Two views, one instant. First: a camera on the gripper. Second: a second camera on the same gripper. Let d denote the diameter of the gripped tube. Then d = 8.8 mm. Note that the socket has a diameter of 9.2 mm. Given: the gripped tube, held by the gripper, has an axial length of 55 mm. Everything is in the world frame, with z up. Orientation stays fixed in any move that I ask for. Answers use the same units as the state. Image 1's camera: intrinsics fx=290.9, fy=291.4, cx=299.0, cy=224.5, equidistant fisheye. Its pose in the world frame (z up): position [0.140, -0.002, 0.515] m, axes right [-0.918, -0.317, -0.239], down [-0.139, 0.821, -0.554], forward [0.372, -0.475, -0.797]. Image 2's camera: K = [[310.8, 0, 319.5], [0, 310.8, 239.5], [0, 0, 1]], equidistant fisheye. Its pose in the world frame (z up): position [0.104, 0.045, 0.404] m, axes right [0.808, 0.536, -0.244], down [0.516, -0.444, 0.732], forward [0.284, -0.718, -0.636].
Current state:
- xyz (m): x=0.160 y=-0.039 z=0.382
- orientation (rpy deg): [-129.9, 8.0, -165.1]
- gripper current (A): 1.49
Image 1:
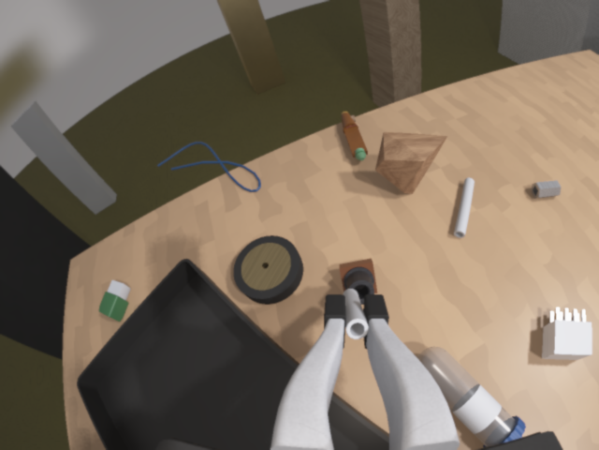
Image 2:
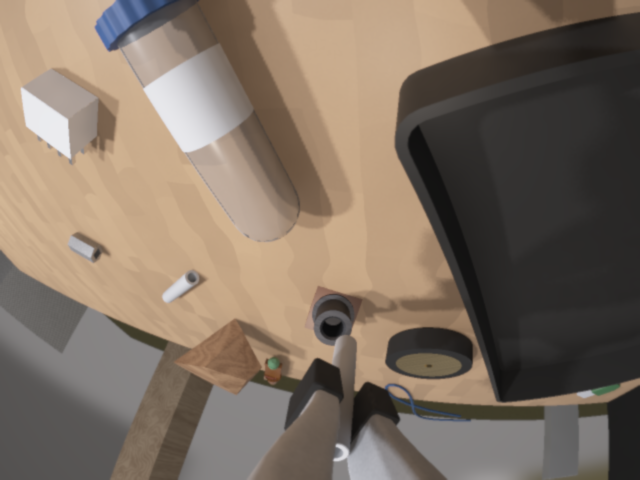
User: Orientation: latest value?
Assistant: [-129.9, 8.0, -165.1]

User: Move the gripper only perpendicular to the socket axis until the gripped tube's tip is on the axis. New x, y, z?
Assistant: x=0.153 y=-0.040 z=0.380
